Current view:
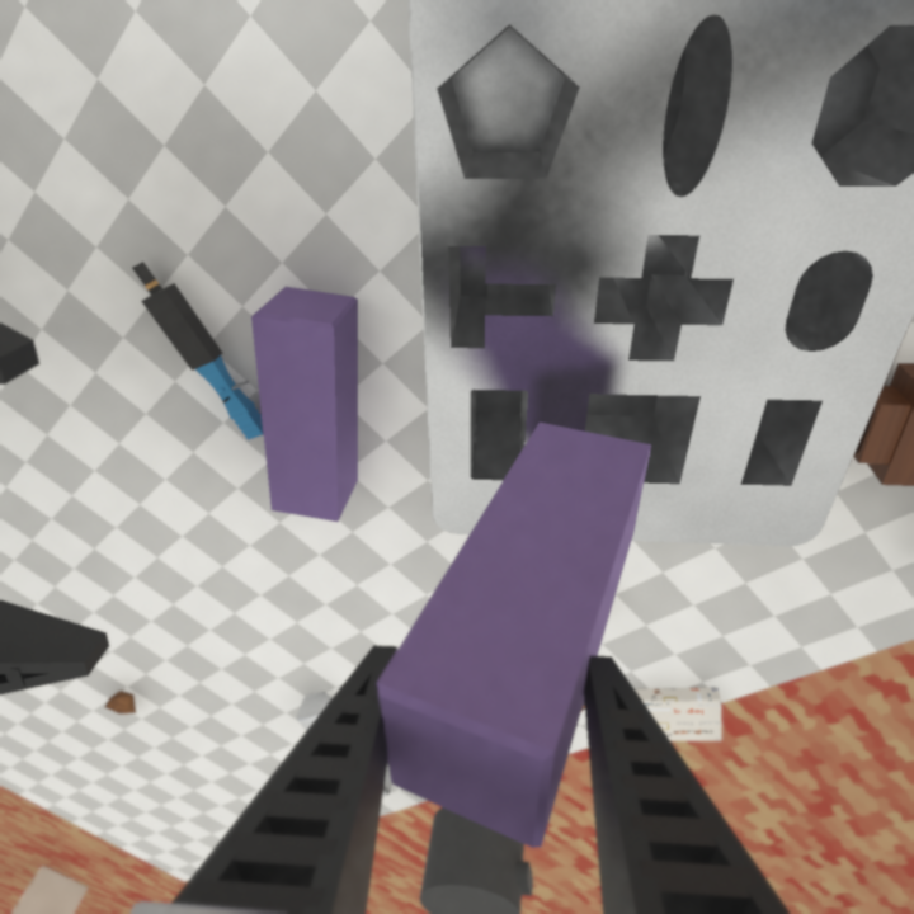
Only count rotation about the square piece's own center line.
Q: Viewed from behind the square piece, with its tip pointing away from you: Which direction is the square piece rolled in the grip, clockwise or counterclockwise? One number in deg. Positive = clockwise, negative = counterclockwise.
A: 0
